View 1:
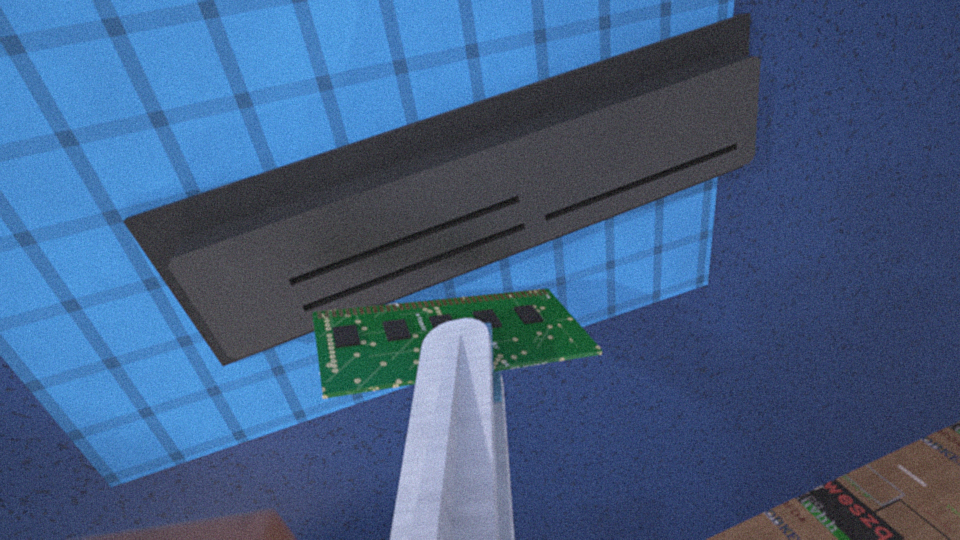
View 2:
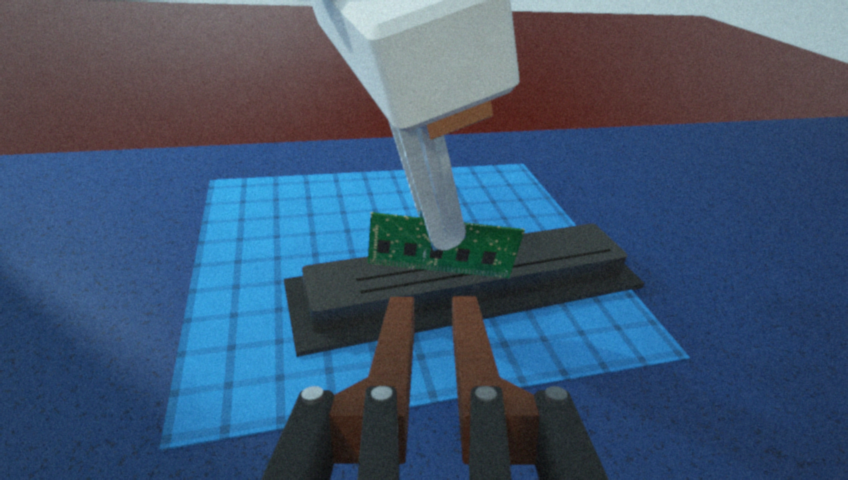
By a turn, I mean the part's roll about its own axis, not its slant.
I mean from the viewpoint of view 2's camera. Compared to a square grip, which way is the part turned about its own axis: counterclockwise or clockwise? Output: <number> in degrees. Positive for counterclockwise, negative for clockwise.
-20
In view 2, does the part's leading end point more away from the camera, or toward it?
away
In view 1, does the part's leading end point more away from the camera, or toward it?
away
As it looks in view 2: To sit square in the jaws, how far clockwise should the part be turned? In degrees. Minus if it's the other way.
-20
